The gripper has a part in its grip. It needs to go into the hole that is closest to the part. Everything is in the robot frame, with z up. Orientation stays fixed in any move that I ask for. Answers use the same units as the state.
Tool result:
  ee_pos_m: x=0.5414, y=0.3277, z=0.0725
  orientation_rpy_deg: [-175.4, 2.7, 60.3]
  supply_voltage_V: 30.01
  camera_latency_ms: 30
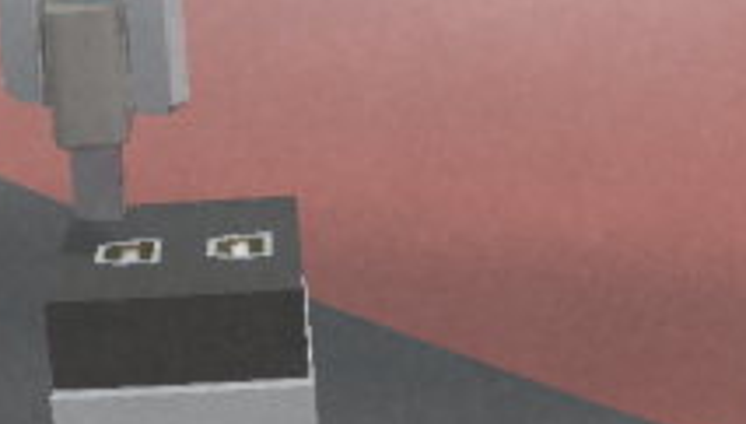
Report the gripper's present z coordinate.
0.0725

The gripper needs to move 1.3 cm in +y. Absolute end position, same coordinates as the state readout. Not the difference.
x=0.5414, y=0.3407, z=0.0725
